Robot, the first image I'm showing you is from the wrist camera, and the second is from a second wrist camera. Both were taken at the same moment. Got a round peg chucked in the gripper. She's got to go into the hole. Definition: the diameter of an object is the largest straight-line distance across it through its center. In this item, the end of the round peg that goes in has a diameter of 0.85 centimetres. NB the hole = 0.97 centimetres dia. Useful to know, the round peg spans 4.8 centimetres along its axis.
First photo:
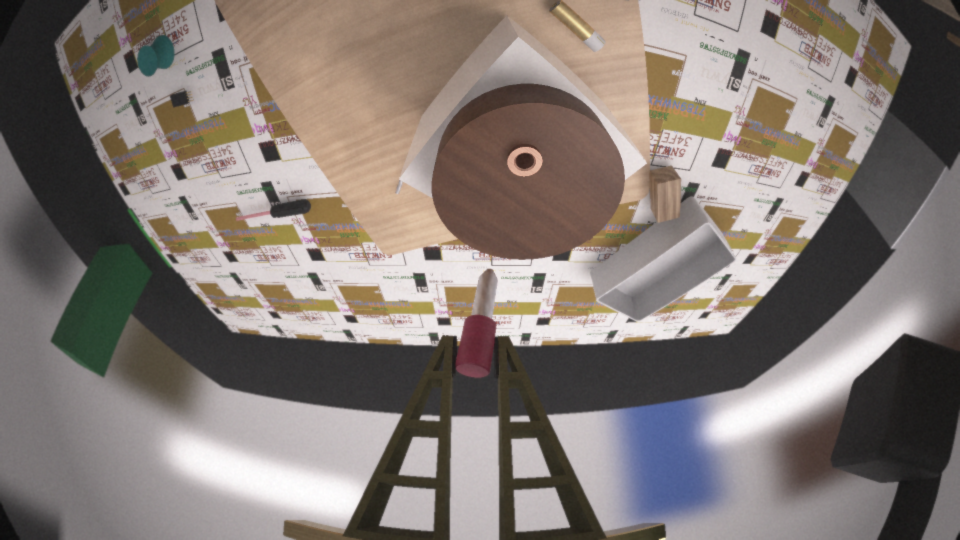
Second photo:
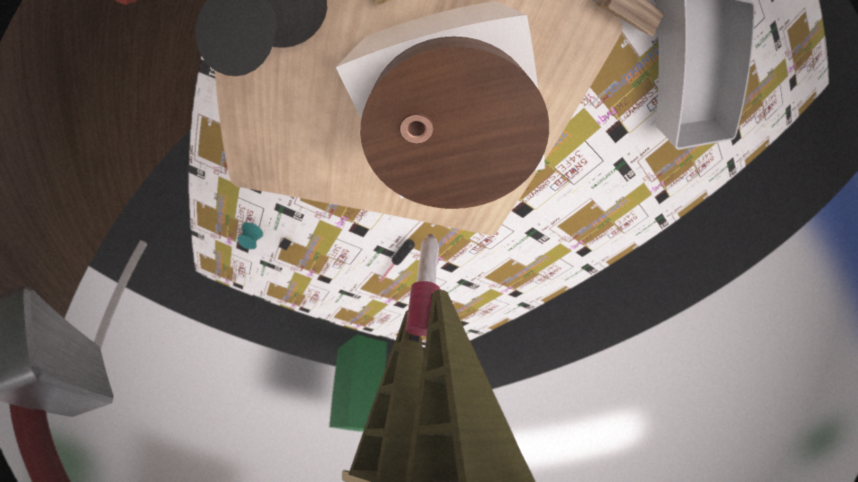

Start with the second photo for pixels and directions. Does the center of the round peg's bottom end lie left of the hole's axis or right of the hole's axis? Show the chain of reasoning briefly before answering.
Tip at [430, 236], hole at [416, 129]
Gap along the axis ≈ 54.1 mm
Pushed straight in, it lands at [431, 169]
Its miss has a component of 16.4 px right
Scale that way ≈ 1.72 px/mm
Offset = 16.4 / 1.72 = 9.5 mm
Final answer: right
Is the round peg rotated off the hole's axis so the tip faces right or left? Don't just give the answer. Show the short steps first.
Tip at [430, 236]
30 mm back along its center line: [425, 293]
If it were straight, that would be at [430, 289]
The difference has a component of 5.4 px left
At about 2.33 px/mm, that's 5.4 / 2.33 = 2.3 mm
Its back end leans asin(2.3 / 30) = 4° that way, so its tip points right
Final answer: right
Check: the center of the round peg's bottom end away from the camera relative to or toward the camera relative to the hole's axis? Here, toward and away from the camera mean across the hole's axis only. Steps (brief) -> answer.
The second photo: tip at [430, 236], hole at [416, 129]
The first photo: tip at [489, 270], hole at [524, 162]
Let g be the gap along the axis, d the offset away from the second photo's camera, and s the offset to the right in the second photo
s ≈ 9.5 mm
In the second photo it looks 49.7 mm out along the axis: 0.48 g + 0.87 d - 0.05 s = 49.7
In the first photo it looks -23.0 mm across the axis (right is positive): -0.95 d + 0.32 s = -23.0
Solving: g = 54.8 mm, d = 27.4 mm
Final answer: away
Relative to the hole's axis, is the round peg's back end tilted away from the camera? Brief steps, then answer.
Tip at [430, 236]
30 mm back along its center line: [425, 293]
If it were straight, that would be at [430, 289]
The difference has a component of 4.4 px away from the camera
At about 1.17 px/mm, that's 4.4 / 1.17 = 3.8 mm
Its back end leans asin(3.8 / 30) = 7° that way, so its tip points toward the camera
Final answer: yes
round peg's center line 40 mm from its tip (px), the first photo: [475, 352]
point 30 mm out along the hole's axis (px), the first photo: [531, 197]
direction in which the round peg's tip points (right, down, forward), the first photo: [0.14, -0.77, 0.63]
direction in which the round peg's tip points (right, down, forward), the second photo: [0.08, -0.84, 0.53]
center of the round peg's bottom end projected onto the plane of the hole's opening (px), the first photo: [488, 195]
